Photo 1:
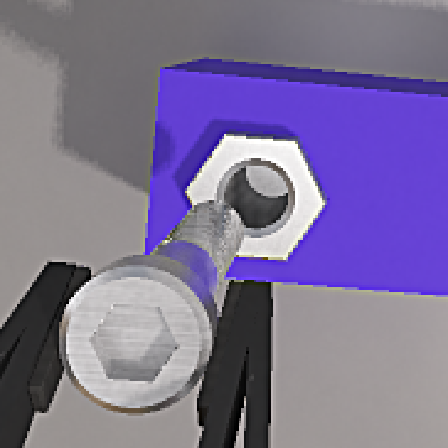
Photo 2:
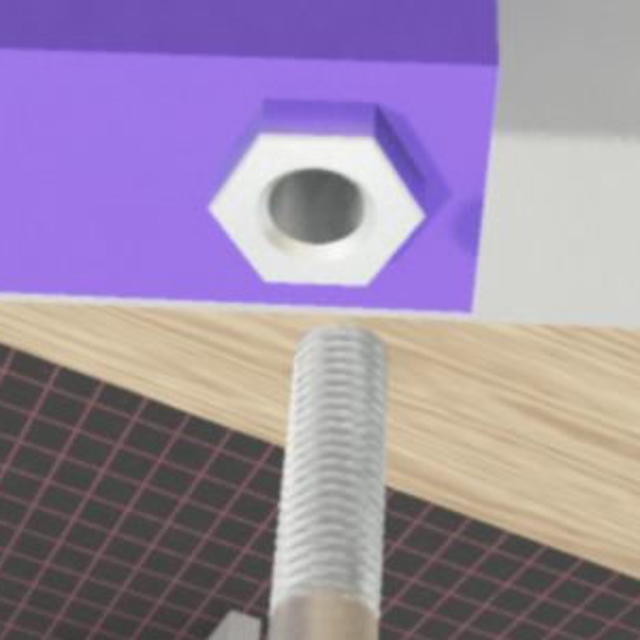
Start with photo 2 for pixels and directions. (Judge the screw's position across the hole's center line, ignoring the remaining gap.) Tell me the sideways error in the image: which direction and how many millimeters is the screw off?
Right, 4.2 mm
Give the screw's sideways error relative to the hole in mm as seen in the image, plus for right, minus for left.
+4.2 mm
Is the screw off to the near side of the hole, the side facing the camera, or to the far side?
near
